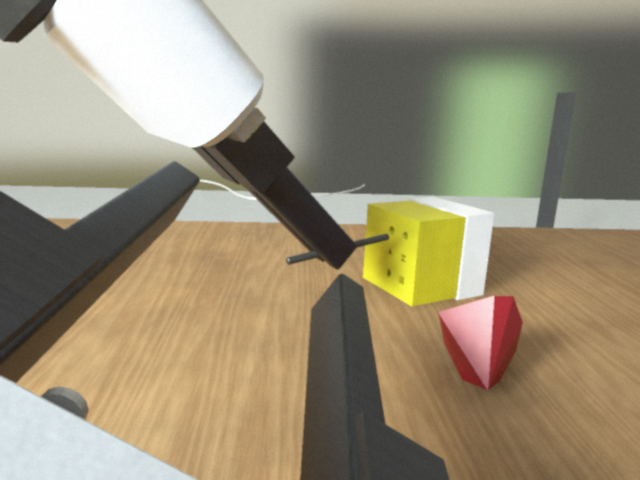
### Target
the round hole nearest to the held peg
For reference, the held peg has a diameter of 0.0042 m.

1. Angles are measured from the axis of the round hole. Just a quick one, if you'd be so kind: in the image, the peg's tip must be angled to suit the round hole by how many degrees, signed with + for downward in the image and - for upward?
+6°
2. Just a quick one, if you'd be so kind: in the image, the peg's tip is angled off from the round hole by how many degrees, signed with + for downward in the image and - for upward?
-6°
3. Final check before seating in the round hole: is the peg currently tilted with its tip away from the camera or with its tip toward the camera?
It is tilted with its tip 3° away from the camera.
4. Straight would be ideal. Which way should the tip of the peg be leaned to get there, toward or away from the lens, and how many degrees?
Toward the lens, 3°
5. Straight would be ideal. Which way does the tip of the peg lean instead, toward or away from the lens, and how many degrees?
Away from the lens, 3°
